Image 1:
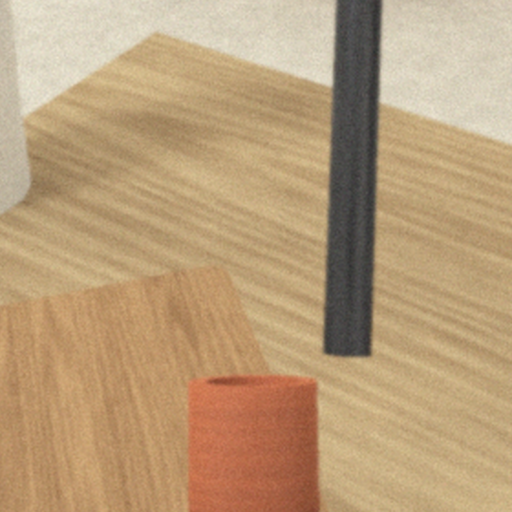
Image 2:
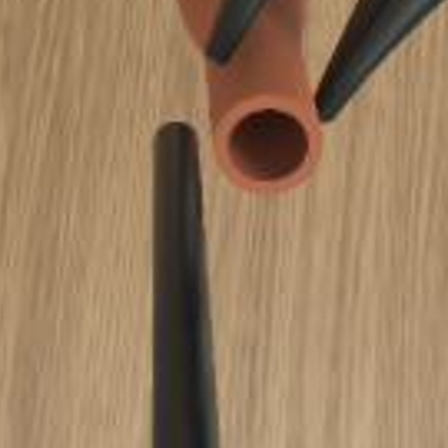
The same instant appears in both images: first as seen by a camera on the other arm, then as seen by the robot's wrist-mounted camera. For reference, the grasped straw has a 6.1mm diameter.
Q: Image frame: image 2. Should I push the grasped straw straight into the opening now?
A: No. Swing the grasped straw's rear end 5° away from the camera, pivoting on its tip. Shift the grasped straw 12.2 mm right and 3.2 mm away from the camera. Then guide it straight in.
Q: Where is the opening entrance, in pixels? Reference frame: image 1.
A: (252, 380)
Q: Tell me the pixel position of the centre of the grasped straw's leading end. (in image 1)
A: (346, 353)
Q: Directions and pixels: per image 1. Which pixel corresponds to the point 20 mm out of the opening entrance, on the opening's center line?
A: (251, 209)
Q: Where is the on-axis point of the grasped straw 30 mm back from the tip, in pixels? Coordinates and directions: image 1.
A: (355, 111)
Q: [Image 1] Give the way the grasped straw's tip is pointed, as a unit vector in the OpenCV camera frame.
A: [-0.05, 0.99, -0.11]
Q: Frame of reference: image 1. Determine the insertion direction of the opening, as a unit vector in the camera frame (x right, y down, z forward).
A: [0.01, 0.98, -0.18]
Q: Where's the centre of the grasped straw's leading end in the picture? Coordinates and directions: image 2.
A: (175, 142)
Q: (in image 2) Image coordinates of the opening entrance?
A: (268, 145)
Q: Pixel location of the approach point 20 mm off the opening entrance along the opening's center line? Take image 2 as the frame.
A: (279, 215)
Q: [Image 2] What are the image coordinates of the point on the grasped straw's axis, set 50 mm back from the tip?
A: (181, 309)
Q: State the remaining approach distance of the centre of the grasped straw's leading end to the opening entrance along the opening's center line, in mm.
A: 2.6 mm
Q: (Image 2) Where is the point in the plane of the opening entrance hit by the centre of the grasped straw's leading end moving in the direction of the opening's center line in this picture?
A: (175, 133)
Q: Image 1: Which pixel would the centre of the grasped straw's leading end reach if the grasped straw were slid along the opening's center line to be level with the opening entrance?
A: (347, 375)
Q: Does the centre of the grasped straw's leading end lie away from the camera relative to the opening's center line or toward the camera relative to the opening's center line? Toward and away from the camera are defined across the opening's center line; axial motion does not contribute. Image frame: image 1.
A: away
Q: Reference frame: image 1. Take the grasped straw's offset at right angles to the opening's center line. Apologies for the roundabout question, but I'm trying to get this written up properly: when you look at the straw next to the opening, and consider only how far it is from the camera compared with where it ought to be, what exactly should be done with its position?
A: Move it closer to the camera
